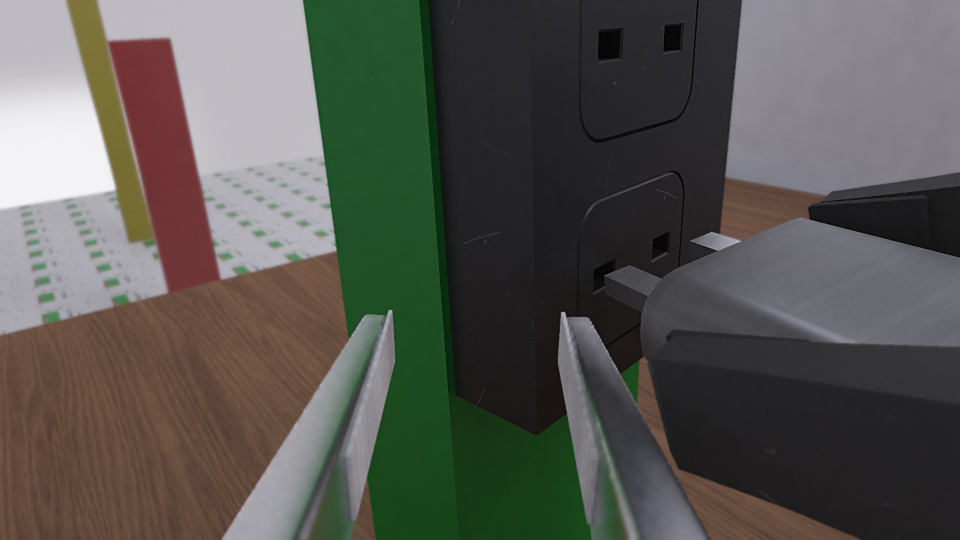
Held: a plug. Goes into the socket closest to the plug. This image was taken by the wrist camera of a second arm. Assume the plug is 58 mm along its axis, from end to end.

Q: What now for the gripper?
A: Tilt the plug's rear end 7° toward the top of the picture and 17° away from the viewer, pivoting on its tip. Turn it 6° clockwise, as seen from its rear end. Shift the plug 1.0 mm toward the bottom of the picture. Then guide it straight in.
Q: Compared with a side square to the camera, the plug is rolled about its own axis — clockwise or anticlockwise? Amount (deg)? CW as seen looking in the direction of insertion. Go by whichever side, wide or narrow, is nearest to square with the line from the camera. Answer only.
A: anticlockwise, 34°
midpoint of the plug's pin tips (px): (658, 261)
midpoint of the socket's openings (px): (634, 260)
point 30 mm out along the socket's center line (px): (784, 296)
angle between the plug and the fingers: 21°
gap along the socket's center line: 5.5 mm
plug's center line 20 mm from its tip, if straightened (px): (759, 284)
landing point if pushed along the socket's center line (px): (634, 255)
